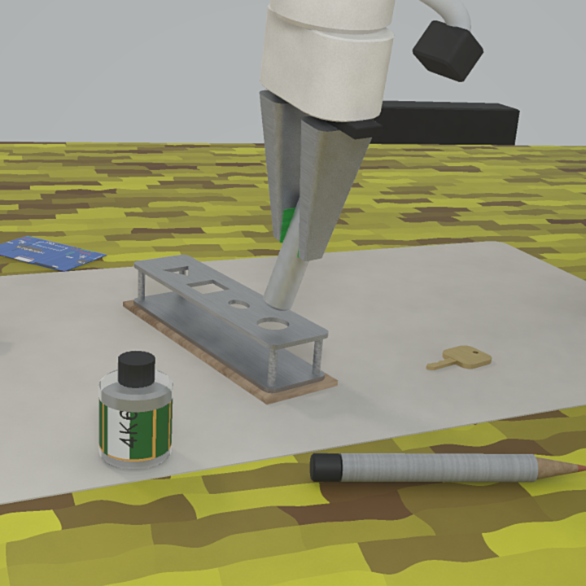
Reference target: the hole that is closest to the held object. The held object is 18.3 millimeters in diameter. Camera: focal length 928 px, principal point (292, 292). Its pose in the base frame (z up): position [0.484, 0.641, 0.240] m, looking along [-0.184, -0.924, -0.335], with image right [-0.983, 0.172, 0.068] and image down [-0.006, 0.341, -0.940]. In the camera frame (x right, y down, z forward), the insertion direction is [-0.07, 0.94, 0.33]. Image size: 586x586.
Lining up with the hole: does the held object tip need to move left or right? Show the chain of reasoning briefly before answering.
Bottom at (276, 305), hole at (272, 323)
Gap along the axis ≈ 11.9 mm
Pushed straight in, it lands at (275, 323)
Its miss has a component of 2.1 px right
Scale that way ≈ 1.66 px/mm
Offset = 2.1 / 1.66 = 1.3 mm
So: left

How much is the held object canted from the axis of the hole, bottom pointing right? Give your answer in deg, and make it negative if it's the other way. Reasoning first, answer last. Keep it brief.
Bottom at (276, 305)
30 mm back along its center line: (292, 260)
If it were straight, that would be at (279, 257)
The difference has a component of 13.6 px right
At about 1.7 px/mm, that's 13.6 / 1.7 = 8.0 mm
Its rear end leans asin(8.0 / 30) = 15° that way, so its bottom points left
So: -15

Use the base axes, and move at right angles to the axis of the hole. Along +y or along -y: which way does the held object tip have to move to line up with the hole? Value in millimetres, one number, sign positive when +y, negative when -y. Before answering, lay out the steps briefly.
Move right ≈ -1.3 mm, along [-0.98, 0.18, 0.00]
Move farther from the camera ≈ 0.0 mm, along [-0.18, -0.98, 0.00]
y: -1.3 × 0.18 + 0.0 × -0.98 = -0.2 mm
So: -0.2

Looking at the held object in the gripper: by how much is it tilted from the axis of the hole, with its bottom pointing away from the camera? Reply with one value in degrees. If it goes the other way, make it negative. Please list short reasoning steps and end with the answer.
Bottom at (276, 305)
30 mm back along its center line: (292, 260)
If it were straight, that would be at (279, 257)
The difference has a component of 0.5 px closer to the camera
At about 0.51 px/mm, that's 0.5 / 0.51 = 1.0 mm
Its rear end leans asin(1.0 / 30) = 2° that way, so its bottom points farther from the camera
So: 2

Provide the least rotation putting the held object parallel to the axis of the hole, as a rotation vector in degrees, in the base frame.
[5, 15, 0]

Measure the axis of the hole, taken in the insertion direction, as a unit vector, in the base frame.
[0.00, 0.00, -1.00]

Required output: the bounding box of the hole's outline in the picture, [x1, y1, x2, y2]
[256, 317, 289, 329]

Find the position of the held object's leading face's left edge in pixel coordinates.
(265, 301)

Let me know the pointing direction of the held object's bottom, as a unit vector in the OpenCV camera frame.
[-0.33, 0.88, 0.35]
